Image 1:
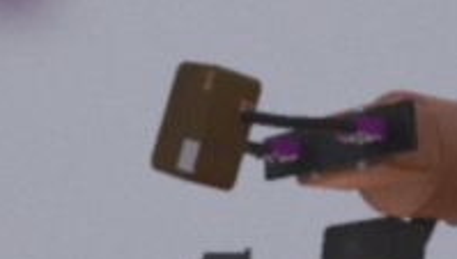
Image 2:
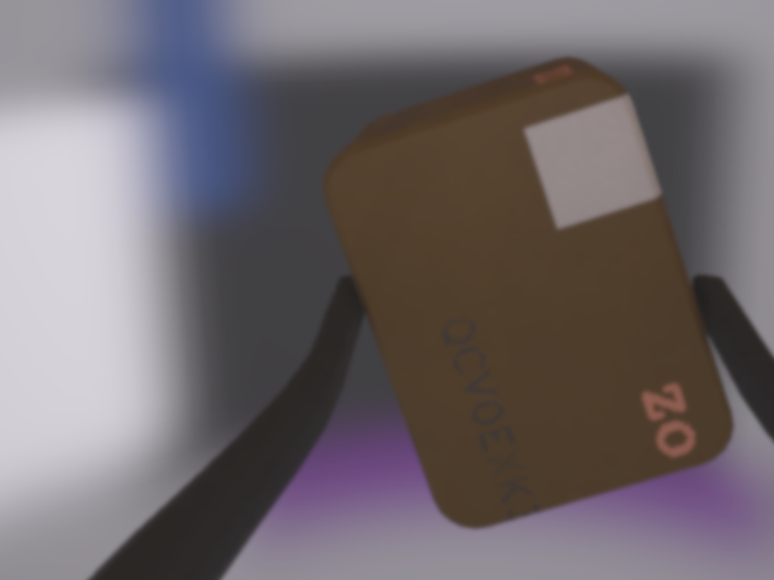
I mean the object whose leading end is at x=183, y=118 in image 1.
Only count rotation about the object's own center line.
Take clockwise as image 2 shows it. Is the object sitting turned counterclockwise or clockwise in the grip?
Counterclockwise
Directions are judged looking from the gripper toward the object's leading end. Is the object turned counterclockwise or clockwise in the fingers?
Counterclockwise
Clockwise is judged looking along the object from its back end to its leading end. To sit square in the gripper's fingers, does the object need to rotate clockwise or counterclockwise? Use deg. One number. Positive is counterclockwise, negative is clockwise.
-18
